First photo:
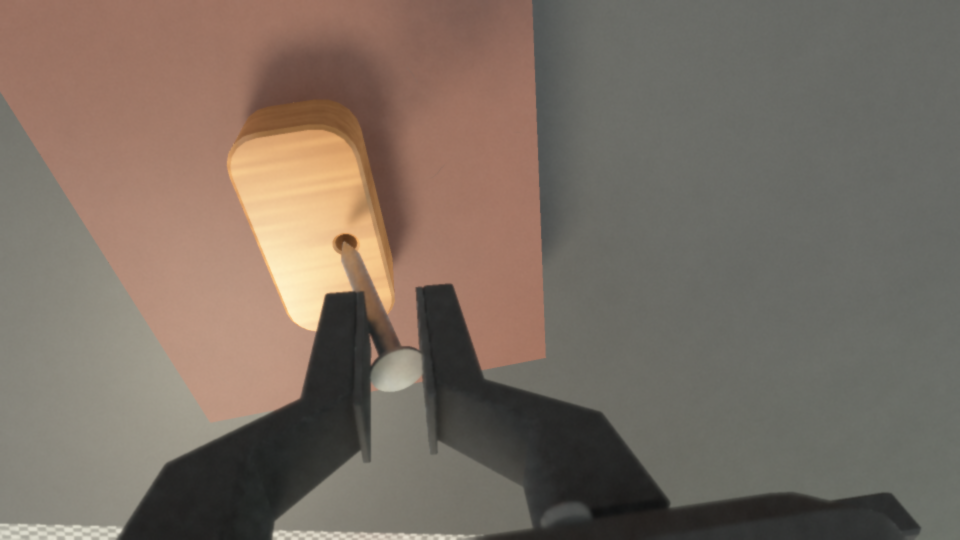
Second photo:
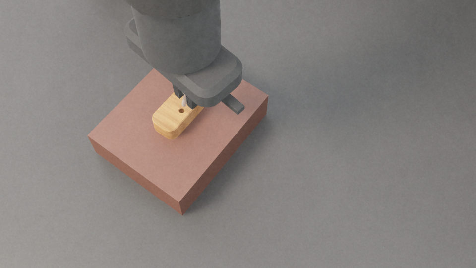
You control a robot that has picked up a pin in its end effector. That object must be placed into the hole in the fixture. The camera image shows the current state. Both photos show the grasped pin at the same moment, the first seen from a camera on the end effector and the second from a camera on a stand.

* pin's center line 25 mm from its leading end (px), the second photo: [185, 97]
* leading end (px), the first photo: [344, 242]
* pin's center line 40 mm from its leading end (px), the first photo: [390, 352]
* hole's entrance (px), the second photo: [181, 110]
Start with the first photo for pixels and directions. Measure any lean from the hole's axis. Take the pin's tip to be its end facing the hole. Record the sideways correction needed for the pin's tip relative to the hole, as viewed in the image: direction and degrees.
Right, 14.4°
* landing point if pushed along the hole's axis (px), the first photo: [344, 235]
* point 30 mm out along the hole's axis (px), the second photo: [179, 94]
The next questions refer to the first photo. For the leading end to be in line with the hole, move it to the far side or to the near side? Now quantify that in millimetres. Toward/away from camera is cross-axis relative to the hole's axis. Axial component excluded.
far side, 3 mm
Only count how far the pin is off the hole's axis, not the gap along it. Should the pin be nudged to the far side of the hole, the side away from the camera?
Yes
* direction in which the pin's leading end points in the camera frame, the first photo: [-0.40, -0.55, 0.73]
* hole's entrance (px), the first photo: [346, 244]
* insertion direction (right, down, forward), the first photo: [-0.16, -0.58, 0.80]
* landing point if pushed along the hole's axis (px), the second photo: [183, 108]
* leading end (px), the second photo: [183, 106]
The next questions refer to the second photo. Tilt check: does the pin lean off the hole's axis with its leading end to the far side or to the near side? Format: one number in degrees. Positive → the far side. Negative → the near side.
12.4
